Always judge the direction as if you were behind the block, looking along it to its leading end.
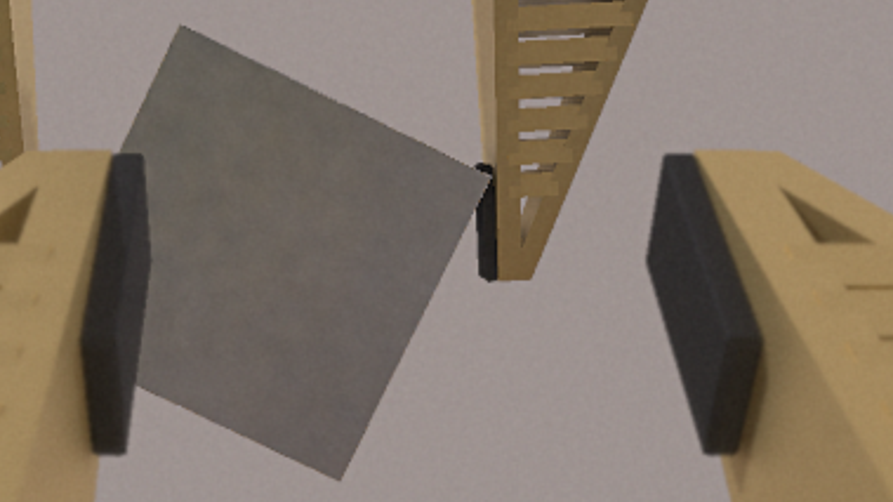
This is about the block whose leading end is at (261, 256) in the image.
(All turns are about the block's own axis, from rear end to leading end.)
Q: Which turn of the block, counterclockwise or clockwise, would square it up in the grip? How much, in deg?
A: clockwise, 29 degrees

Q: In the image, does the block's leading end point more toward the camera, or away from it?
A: toward
